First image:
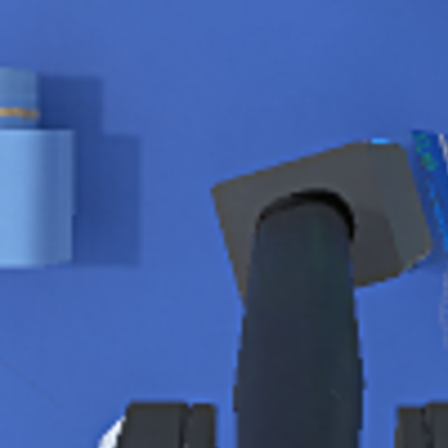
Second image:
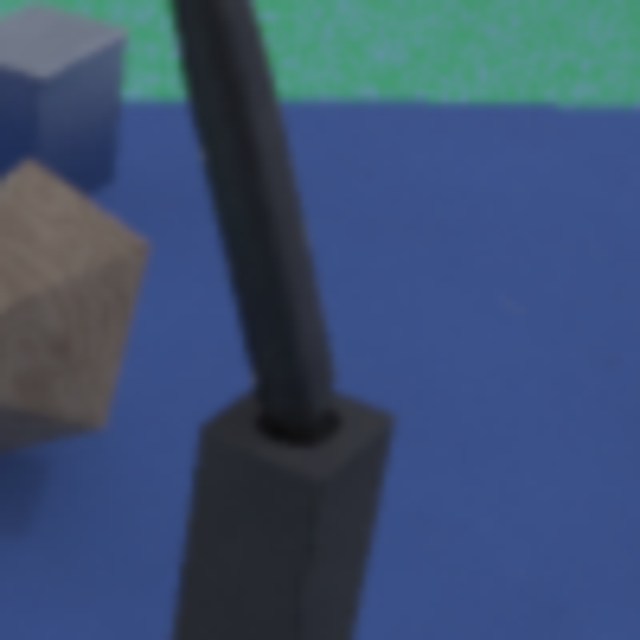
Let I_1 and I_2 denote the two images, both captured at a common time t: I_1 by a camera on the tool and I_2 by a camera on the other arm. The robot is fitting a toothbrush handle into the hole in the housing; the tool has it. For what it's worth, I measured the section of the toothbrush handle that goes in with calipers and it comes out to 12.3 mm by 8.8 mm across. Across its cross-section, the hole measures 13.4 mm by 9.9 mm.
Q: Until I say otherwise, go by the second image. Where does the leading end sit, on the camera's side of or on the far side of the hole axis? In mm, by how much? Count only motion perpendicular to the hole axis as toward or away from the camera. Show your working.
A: Leading end at (301, 414), hole at (299, 422)
Gap along the axis ≈ 1.0 mm
Pushed straight in, it lands at (300, 421)
Its miss has a component of 1.4 px away from the camera
Scale that way ≈ 3.86 px/mm
Offset = 1.4 / 3.86 = 0.4 mm
Final answer: Far side, 0.4 mm

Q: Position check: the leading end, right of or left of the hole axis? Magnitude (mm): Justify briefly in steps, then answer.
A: Leading end at (301, 414), hole at (299, 422)
Gap along the axis ≈ 1.0 mm
Pushed straight in, it lands at (300, 421)
Its miss has a component of 1.4 px right
Scale that way ≈ 7.81 px/mm
Offset = 1.4 / 7.81 = 0.2 mm
Final answer: Right, 0.2 mm

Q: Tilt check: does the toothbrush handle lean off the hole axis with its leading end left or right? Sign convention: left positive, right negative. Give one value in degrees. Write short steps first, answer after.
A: Leading end at (301, 414)
50 mm back along its center line: (221, 47)
If it were straight, that would be at (355, 51)
The difference has a component of 133.7 px left
At about 8.55 px/mm, that's 133.7 / 8.55 = 15.6 mm
Its back end leans asin(15.6 / 50) = 18° that way, so its leading end points right
Final answer: -18

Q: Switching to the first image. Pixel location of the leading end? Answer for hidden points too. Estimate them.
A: (300, 230)

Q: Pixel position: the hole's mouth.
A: (304, 229)

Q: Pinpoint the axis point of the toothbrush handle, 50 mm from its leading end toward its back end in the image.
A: (298, 399)

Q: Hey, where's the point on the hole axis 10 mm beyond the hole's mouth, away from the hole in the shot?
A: (288, 234)

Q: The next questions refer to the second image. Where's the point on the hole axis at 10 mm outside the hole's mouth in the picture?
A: (309, 354)

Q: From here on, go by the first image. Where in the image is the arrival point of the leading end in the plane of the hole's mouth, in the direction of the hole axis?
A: (302, 230)

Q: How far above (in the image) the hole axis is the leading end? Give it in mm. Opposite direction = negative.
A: -0.1
